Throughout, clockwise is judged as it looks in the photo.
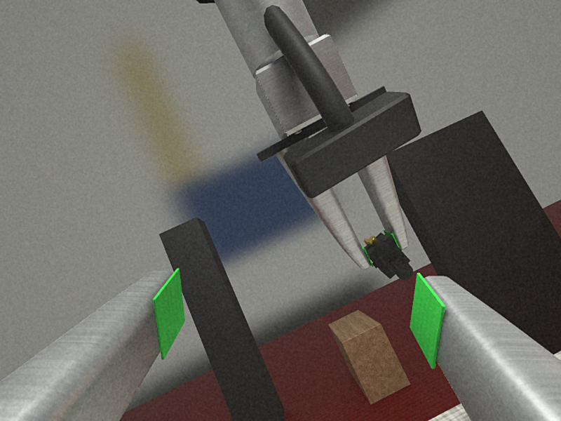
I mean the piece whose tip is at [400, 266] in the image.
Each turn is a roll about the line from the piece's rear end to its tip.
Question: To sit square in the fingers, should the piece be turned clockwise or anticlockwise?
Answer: Clockwise
